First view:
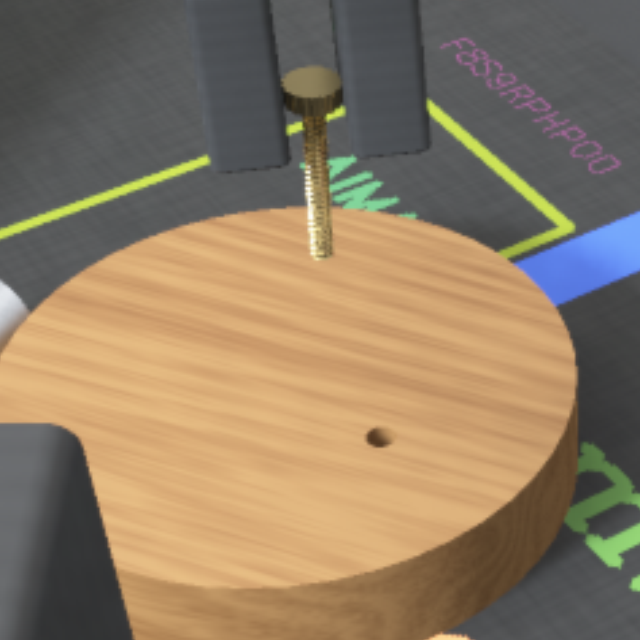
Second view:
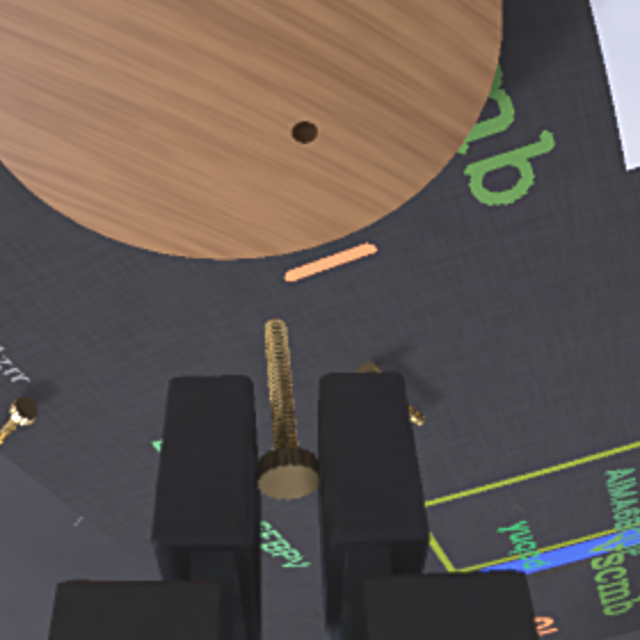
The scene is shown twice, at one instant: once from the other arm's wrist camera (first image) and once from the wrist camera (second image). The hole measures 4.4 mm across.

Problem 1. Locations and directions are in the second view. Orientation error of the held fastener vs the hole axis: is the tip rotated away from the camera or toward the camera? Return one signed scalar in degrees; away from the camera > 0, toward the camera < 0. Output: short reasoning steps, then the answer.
If it were straight, the held fastener would be seen about 46° from end-on
It's seen about 46° from end-on
Its rear end leans 46 - 46 = 0°
Answer: 0
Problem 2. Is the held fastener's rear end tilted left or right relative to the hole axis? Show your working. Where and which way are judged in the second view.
Tip at [275, 325]
20 mm back along its center line: [286, 448]
If it were straight, that would be at [277, 448]
The difference has a component of 8.2 px right
At about 8.5 px/mm, that's 8.2 / 8.5 = 1.0 mm
Its rear end leans asin(1.0 / 20) = 3° that way, so its tip points left
Answer: Right
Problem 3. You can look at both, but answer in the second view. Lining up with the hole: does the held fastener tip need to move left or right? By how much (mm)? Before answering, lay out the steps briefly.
Tip at [275, 325], hole at [304, 132]
Gap along the axis ≈ 37.3 mm
Pushed straight in, it lands at [272, 166]
Its miss has a component of 33.4 px left
Scale that way ≈ 6.08 px/mm
Offset = 33.4 / 6.08 = 5.5 mm
Answer: 5.5 mm right
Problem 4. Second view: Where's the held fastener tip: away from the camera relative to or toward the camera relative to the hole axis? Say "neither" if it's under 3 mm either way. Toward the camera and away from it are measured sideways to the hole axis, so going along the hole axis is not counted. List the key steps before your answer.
The second view: tip at [275, 325], hole at [304, 132]
The first view: tip at [322, 254], hole at [381, 437]
Let g be the gap along the axis, d the offset away from the second view's camera, and s the offset to the right in the second view
s ≈ -5.5 mm
In the second view it looks 25.2 mm out along the axis: 0.53 g + 0.85 d + 0.03 s = 25.2
In the first view it looks 23.6 mm out along the axis: 0.75 g - 0.66 d + 0.04 s = 23.6
Solving: g = 37.5 mm, d = 6.5 mm
Answer: Away
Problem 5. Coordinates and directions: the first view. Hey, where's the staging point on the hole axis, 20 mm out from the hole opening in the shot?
[369, 325]
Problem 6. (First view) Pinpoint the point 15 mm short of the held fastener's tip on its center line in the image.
[316, 153]
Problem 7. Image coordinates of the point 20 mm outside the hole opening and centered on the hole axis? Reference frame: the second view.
[310, 206]
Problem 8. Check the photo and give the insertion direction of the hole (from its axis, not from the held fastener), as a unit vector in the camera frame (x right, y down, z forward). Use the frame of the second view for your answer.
[-0.04, -0.79, 0.61]
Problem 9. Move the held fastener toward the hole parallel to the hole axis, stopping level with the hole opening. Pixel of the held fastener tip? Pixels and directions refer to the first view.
[347, 473]
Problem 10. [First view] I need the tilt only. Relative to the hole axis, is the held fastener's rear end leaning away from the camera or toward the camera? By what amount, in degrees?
0°
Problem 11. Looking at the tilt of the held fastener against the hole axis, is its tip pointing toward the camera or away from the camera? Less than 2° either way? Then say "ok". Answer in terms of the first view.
ok
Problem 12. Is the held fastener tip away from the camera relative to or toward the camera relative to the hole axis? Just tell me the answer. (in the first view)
Toward
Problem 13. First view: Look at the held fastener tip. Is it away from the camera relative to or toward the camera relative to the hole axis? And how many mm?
6.8 mm toward
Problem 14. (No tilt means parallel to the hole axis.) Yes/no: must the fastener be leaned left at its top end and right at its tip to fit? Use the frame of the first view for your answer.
yes
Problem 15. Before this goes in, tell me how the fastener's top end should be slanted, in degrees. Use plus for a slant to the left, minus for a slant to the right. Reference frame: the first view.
+3°
